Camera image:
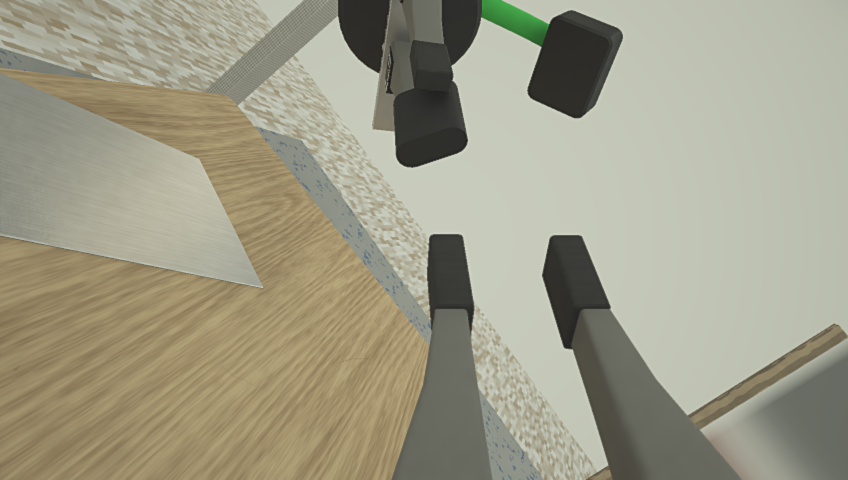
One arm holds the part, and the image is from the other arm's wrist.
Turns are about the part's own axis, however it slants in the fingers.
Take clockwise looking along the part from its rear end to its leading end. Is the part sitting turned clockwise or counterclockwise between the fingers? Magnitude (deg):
clockwise, 30.2°
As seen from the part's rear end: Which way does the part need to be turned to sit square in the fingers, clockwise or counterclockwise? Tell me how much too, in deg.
counterclockwise, 30.2°
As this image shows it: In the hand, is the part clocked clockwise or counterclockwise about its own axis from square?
counterclockwise
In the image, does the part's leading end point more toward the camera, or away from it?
toward
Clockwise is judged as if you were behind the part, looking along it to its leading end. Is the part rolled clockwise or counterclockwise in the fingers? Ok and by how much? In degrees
clockwise, 30.2°
